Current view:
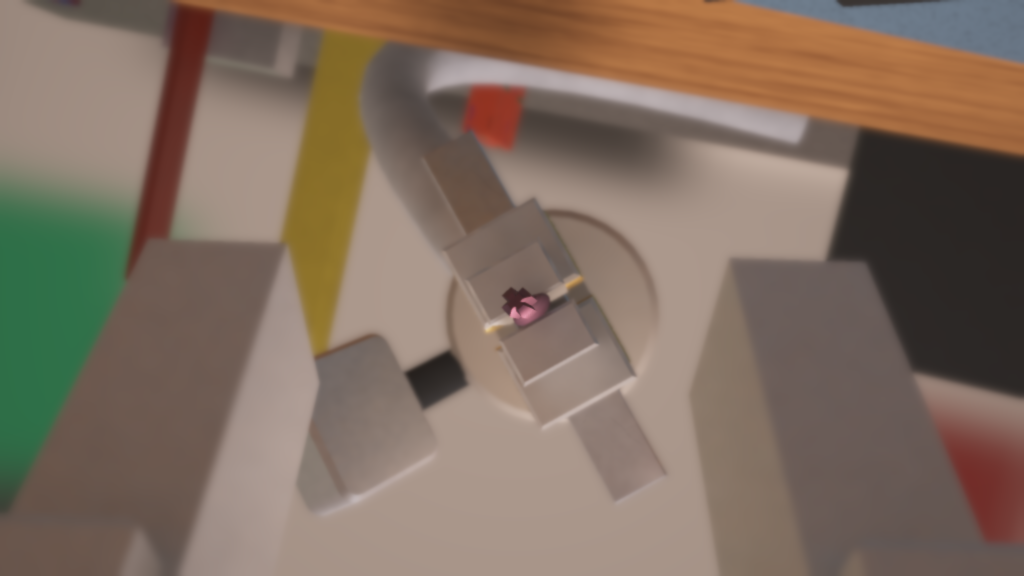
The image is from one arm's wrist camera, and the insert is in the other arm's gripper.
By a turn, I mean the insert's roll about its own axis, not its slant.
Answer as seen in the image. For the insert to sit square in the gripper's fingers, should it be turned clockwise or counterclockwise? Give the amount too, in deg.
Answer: 14.0° clockwise
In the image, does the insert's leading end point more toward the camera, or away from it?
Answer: Toward
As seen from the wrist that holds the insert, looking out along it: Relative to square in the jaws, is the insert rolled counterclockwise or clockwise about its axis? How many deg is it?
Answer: 14.0° clockwise
